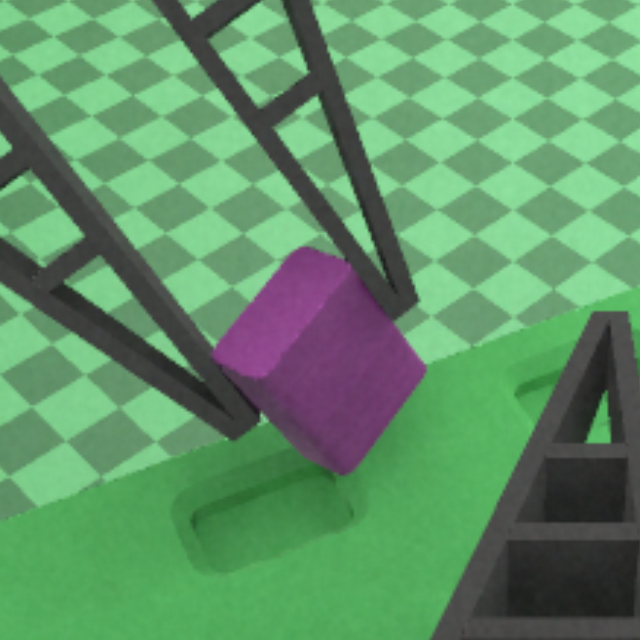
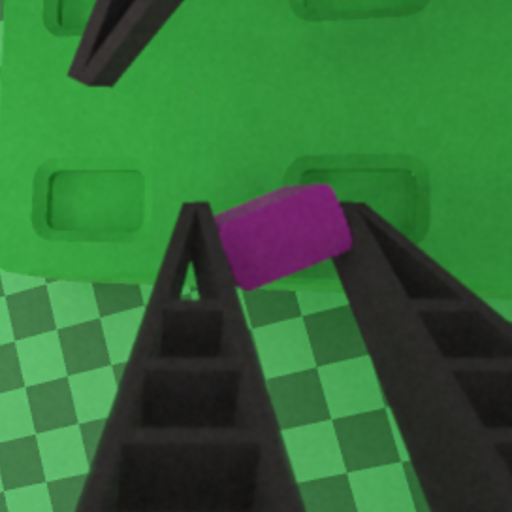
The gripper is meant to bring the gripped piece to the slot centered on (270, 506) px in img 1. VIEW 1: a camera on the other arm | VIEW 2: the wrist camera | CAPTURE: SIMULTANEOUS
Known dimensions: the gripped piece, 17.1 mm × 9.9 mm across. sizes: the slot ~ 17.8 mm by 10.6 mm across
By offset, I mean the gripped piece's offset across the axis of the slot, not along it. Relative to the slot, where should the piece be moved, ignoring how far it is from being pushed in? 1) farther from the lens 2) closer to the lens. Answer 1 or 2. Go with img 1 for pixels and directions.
2
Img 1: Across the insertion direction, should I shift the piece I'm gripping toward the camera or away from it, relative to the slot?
I should shift it toward the camera.
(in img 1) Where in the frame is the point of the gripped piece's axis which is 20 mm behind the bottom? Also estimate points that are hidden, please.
(281, 310)
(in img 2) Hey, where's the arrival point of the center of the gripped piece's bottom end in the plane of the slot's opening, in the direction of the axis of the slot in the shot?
(258, 235)
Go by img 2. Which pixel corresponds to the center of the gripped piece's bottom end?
(254, 233)
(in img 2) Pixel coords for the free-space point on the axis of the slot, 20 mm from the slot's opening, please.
(340, 182)
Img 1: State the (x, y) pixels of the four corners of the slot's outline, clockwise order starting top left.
(183, 501), (324, 448), (358, 510), (212, 568)
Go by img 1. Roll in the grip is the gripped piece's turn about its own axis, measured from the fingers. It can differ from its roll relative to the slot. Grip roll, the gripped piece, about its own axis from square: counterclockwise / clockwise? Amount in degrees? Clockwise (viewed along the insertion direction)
Counterclockwise, 22.6°
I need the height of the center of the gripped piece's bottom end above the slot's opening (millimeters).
3.7 mm
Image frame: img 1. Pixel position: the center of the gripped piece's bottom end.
(363, 410)
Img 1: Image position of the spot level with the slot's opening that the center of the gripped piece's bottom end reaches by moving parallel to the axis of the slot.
(365, 430)
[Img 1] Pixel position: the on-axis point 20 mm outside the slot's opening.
(249, 390)
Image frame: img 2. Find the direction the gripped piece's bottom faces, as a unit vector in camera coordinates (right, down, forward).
[0.00, -0.01, 1.00]
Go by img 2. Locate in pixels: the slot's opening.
(354, 200)
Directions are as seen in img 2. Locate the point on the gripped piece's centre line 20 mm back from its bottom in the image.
(285, 237)
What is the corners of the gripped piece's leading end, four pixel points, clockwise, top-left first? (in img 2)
(191, 224), (292, 182), (316, 241), (215, 283)
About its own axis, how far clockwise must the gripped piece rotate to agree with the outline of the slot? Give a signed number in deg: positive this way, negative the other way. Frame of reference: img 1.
24.5
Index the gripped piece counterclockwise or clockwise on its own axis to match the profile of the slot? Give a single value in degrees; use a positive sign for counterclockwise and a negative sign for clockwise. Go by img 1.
-24.5
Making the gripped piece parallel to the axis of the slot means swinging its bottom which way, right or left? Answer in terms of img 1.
Left
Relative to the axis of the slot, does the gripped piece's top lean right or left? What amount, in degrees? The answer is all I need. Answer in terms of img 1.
Left, 23.6°
